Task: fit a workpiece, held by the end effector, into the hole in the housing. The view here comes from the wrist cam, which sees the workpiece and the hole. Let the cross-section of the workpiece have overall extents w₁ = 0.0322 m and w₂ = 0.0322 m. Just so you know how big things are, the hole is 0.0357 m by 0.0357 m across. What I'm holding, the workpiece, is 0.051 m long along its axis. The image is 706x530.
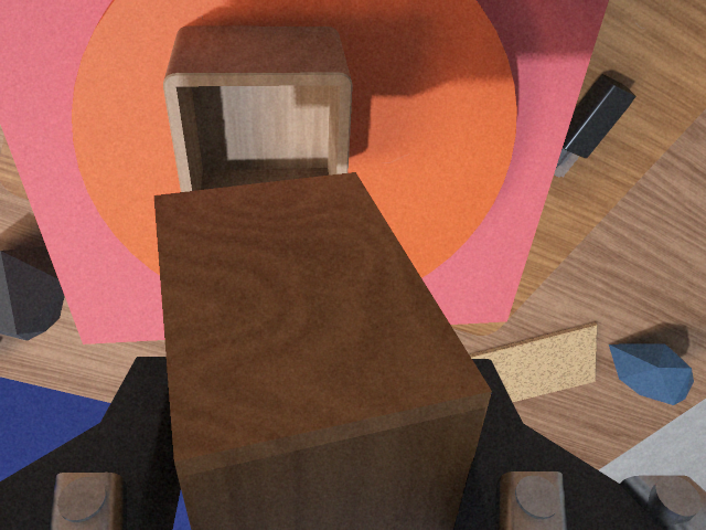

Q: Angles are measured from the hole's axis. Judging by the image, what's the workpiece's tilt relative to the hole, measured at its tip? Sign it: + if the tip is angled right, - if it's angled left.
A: -10°

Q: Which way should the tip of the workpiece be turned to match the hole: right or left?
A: Right

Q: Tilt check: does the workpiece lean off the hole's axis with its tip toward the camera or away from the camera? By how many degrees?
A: Away, 4°

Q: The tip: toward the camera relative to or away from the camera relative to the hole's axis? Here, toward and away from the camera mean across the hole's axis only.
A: Toward

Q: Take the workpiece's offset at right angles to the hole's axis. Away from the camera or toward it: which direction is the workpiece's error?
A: Toward the camera.
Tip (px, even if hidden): (263, 260)
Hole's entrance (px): (263, 157)
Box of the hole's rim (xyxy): [175, 85, 340, 219]
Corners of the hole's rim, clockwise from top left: (175, 86), (340, 85), (335, 215), (196, 219)
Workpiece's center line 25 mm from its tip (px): (293, 361)
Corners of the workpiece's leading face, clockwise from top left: (161, 197), (347, 175), (343, 310), (187, 337)
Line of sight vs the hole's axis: 31°
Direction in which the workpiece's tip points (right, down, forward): [-0.28, -0.60, 0.75]
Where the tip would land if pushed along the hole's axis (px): (262, 134)
